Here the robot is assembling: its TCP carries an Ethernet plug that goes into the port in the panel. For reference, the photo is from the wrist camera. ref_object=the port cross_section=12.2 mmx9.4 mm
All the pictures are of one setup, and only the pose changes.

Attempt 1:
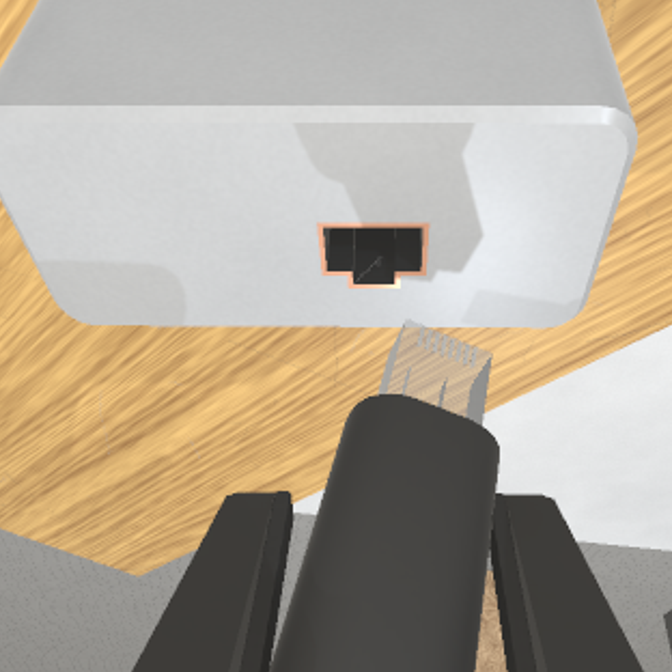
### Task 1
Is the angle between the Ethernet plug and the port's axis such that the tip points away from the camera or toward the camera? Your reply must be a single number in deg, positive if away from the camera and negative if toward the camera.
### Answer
7

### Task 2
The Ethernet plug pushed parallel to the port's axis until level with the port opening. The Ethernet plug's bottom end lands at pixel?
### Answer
(437, 299)

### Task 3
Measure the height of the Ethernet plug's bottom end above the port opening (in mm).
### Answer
9.3 mm

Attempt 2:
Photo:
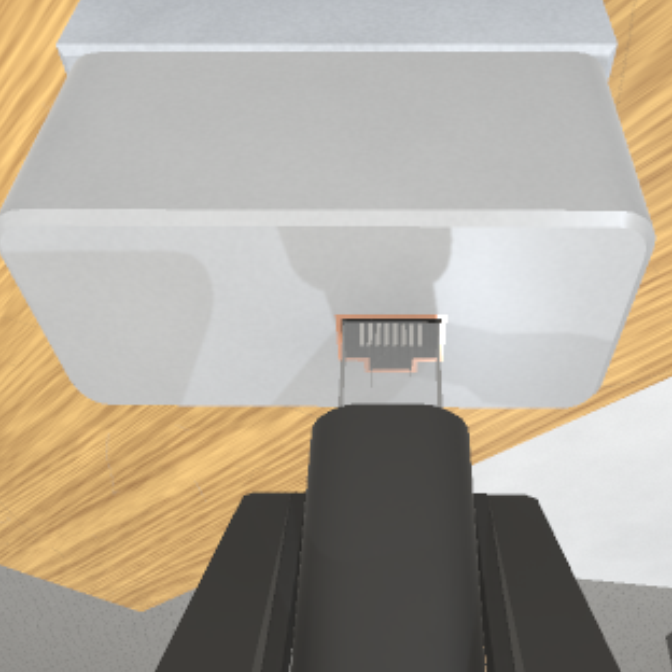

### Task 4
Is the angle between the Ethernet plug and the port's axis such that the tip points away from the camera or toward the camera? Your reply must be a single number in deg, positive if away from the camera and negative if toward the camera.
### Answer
0

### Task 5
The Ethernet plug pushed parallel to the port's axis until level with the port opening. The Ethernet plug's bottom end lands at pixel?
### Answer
(390, 338)

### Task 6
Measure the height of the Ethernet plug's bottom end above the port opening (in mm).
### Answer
0.2 mm

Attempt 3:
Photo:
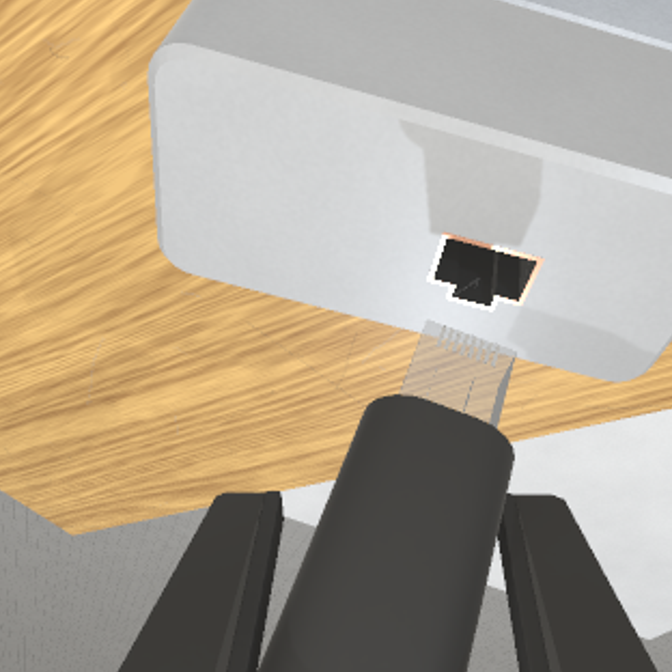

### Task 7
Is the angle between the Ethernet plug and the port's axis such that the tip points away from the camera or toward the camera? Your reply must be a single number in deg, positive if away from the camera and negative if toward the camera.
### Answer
2

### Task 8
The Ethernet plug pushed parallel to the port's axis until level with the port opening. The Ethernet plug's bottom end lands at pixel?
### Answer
(471, 288)

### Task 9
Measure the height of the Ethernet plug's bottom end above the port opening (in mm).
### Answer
12.0 mm

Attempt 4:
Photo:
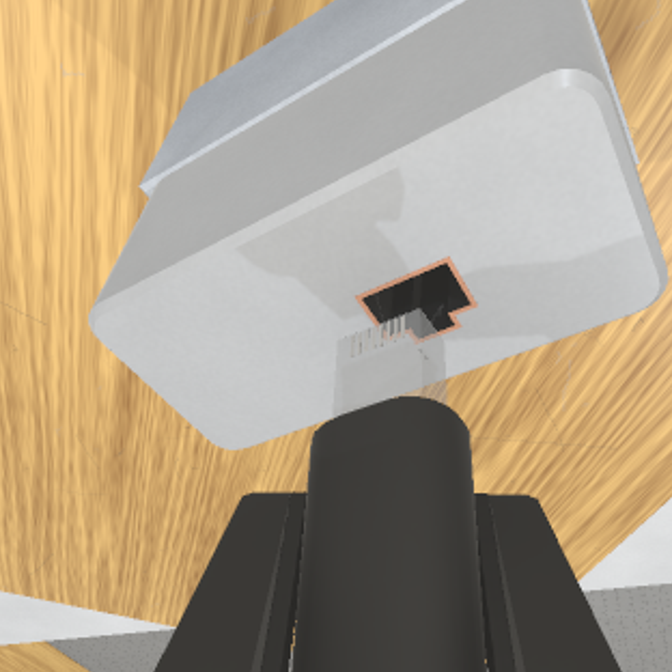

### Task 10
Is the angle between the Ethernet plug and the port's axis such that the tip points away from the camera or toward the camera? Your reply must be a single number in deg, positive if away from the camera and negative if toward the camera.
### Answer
-5

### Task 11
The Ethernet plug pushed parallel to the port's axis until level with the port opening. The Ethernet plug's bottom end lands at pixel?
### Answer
(393, 311)

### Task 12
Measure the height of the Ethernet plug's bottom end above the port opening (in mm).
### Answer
5.5 mm

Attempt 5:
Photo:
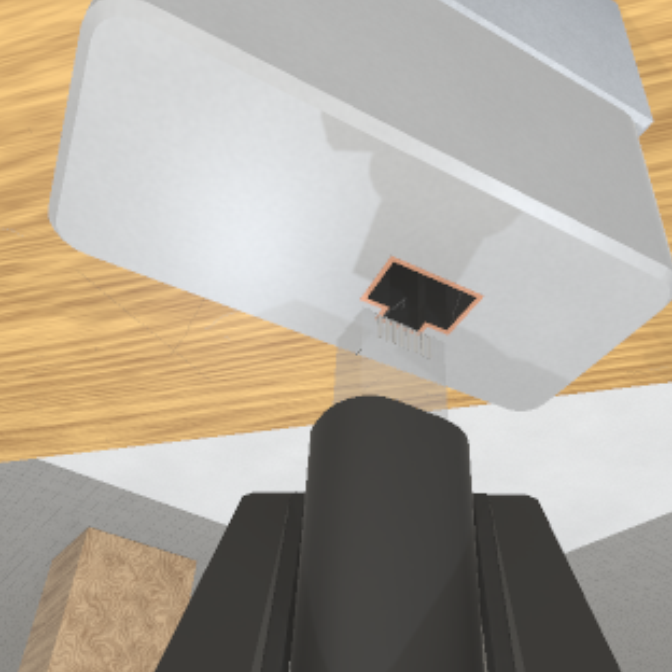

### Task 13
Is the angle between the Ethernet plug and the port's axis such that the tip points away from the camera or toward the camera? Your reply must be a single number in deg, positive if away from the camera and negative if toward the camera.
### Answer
1

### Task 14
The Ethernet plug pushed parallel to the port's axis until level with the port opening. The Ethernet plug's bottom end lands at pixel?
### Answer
(391, 305)

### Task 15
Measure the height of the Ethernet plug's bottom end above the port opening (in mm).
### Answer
5.9 mm

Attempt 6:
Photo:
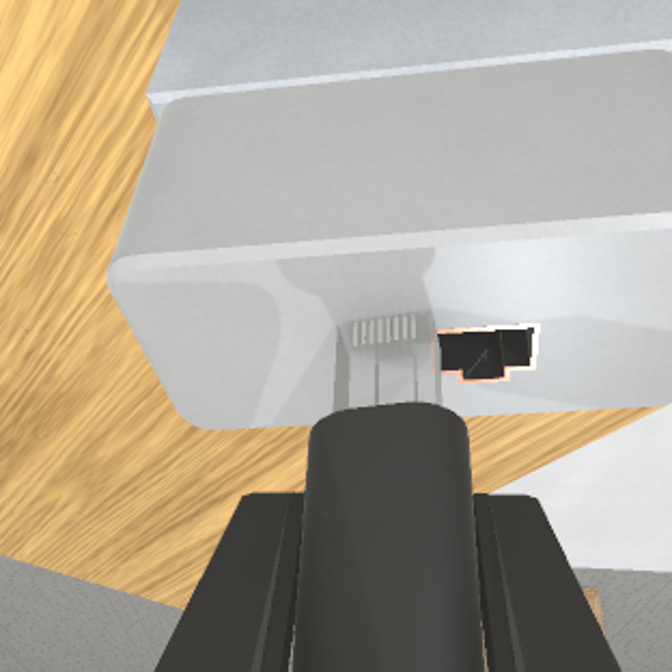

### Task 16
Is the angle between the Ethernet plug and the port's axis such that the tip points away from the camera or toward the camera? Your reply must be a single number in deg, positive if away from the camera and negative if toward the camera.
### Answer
-3

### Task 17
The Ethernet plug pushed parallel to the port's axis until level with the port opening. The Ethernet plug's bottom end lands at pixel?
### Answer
(389, 332)

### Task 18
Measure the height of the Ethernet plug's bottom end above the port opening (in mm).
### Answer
0.4 mm

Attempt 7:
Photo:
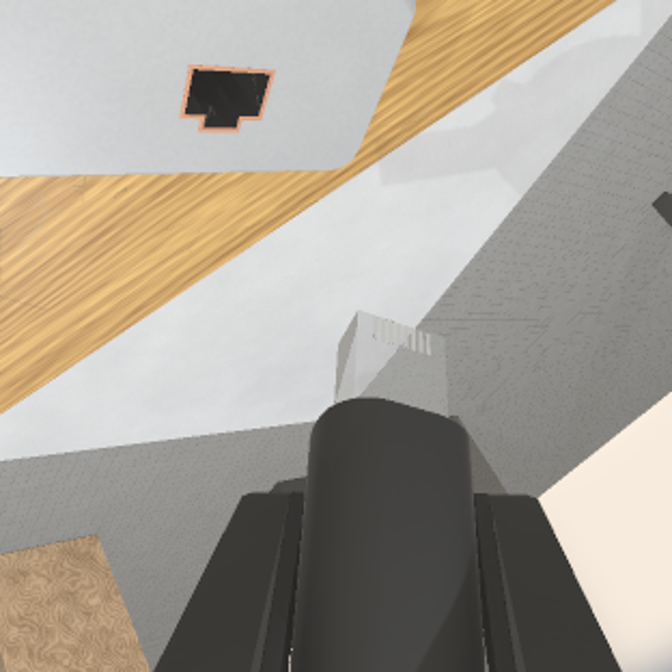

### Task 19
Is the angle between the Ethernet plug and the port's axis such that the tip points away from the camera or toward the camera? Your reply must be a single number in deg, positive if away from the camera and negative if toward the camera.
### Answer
21

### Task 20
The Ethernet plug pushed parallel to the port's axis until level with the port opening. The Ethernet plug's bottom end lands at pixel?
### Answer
(237, 95)

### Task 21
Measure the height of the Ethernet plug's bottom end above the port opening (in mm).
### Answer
47.7 mm

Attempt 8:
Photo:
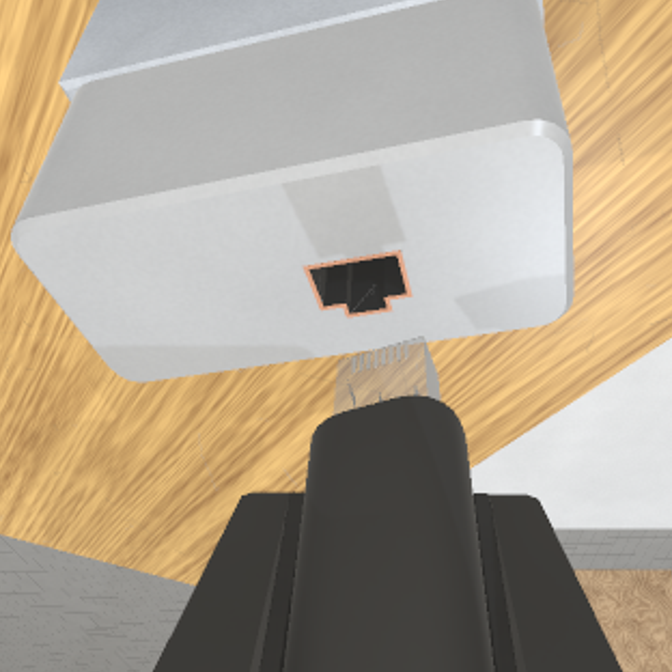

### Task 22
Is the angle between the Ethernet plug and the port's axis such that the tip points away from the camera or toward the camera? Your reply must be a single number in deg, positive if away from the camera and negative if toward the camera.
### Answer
13

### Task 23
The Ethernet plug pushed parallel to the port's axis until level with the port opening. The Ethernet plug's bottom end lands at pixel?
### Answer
(389, 297)

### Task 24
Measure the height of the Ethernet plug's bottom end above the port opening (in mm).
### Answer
12.8 mm
